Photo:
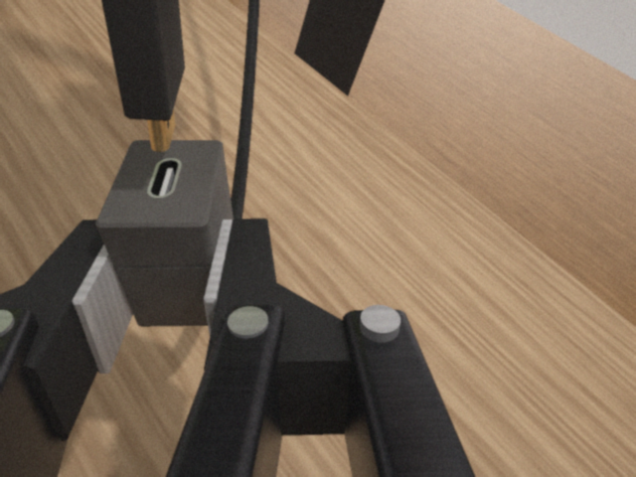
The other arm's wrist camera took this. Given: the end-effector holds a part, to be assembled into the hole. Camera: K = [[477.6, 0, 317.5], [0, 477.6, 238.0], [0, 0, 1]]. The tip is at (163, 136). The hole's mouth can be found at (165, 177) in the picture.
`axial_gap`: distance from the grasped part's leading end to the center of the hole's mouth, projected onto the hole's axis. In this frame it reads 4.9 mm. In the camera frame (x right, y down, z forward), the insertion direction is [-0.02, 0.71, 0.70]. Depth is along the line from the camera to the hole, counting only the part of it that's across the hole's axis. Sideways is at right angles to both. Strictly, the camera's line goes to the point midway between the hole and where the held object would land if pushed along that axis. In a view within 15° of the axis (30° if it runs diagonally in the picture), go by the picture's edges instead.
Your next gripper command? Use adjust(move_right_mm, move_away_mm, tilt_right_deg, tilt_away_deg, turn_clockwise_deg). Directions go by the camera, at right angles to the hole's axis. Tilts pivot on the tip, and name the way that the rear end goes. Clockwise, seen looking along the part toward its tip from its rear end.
adjust(-1.2, -3.0, -4, 2, 2)
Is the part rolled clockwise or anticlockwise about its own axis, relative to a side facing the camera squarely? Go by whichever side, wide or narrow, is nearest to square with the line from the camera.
clockwise
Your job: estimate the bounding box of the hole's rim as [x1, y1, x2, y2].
[150, 160, 178, 195]
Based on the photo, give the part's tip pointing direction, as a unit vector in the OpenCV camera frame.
[-0.10, 0.71, 0.70]
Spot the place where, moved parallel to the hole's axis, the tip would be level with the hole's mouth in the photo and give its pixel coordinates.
(170, 164)
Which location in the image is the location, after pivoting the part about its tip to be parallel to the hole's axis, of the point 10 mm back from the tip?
(148, 72)
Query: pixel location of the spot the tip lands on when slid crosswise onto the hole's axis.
(158, 149)
